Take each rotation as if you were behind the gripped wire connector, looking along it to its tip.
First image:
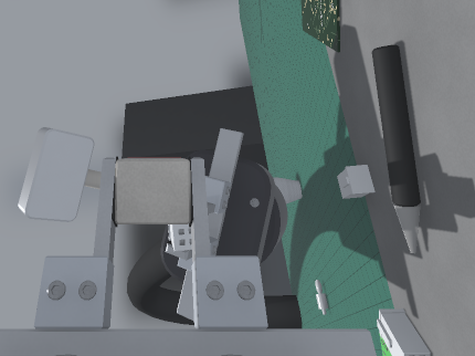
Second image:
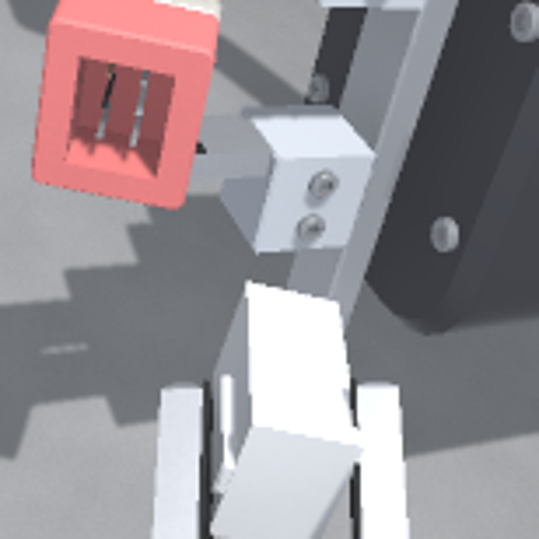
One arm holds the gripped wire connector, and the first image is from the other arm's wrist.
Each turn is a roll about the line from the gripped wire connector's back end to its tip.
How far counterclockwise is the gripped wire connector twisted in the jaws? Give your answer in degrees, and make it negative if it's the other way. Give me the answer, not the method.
-19
